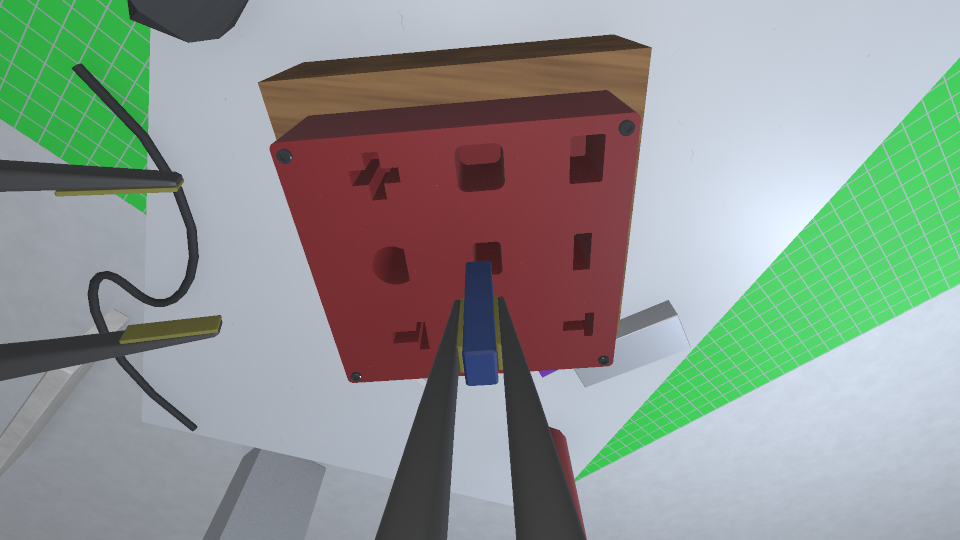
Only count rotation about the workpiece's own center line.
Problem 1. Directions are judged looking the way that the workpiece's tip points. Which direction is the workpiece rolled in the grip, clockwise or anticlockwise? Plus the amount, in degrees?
0°
